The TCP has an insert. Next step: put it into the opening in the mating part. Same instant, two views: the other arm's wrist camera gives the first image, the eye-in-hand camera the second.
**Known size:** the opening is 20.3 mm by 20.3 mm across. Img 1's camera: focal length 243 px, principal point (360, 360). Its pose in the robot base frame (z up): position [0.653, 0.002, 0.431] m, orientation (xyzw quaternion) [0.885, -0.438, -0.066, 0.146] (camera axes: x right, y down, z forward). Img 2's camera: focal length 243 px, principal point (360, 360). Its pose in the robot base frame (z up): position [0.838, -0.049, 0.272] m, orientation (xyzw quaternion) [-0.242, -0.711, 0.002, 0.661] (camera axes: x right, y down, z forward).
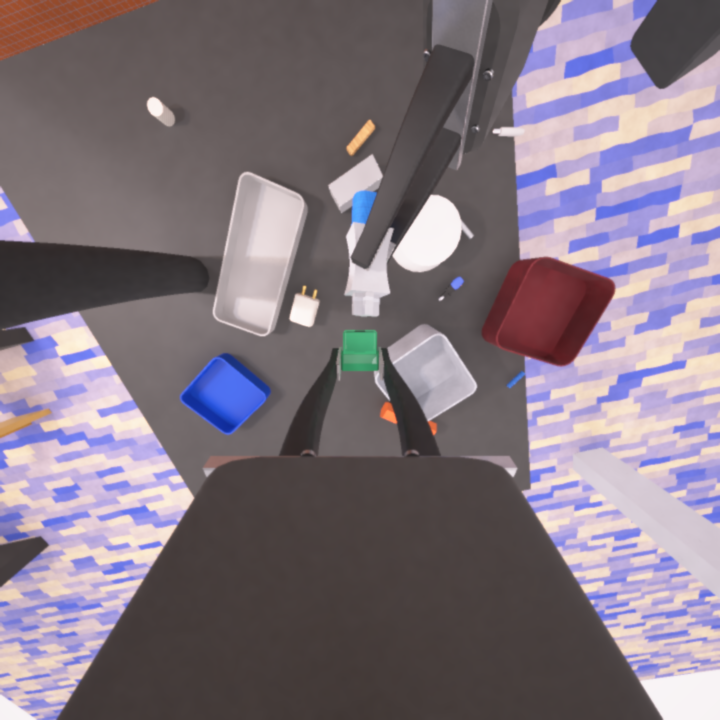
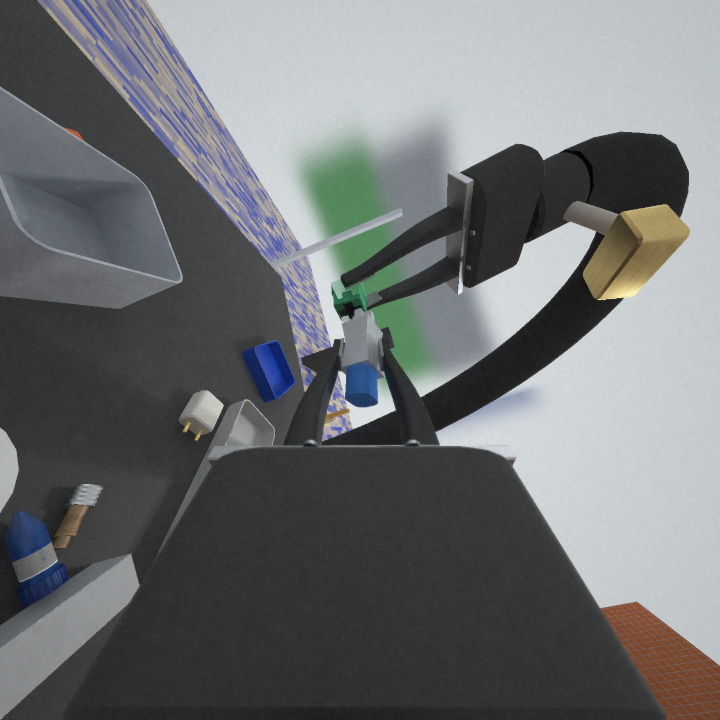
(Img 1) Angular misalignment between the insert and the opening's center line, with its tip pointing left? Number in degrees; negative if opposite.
2
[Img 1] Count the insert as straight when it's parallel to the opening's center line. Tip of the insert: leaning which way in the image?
Left
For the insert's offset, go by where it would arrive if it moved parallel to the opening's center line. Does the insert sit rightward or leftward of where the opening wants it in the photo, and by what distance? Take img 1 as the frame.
Rightward, 3.7 mm
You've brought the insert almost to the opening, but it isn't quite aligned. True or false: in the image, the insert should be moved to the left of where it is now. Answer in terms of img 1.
True
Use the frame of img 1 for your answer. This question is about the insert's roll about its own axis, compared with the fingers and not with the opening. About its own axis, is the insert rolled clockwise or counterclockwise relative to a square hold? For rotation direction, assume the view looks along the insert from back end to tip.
Counterclockwise
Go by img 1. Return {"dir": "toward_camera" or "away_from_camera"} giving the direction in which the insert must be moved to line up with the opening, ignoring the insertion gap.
{"dir": "away_from_camera"}
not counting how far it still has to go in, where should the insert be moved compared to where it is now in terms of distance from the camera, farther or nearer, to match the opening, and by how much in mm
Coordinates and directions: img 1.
farther, 10.9 mm
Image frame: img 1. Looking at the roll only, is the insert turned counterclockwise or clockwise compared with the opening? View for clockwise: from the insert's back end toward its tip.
Counterclockwise
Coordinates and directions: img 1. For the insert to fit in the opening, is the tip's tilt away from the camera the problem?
No
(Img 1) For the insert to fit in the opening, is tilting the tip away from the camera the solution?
Yes
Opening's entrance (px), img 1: (359, 331)
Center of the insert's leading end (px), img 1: (365, 315)
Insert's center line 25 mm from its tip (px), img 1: (366, 278)
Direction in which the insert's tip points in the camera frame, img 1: [-0.04, 0.99, 0.10]
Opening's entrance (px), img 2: (350, 311)
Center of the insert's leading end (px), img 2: (363, 315)
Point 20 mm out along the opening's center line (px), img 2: (352, 329)
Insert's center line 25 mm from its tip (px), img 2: (362, 339)
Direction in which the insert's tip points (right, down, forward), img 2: [0.02, -0.84, 0.55]
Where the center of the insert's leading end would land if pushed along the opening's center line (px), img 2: (361, 305)
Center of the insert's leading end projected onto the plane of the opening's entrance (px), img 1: (365, 332)
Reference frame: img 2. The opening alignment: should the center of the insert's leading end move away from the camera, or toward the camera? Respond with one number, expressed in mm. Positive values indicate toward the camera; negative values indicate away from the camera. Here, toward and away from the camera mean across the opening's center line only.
-5.9
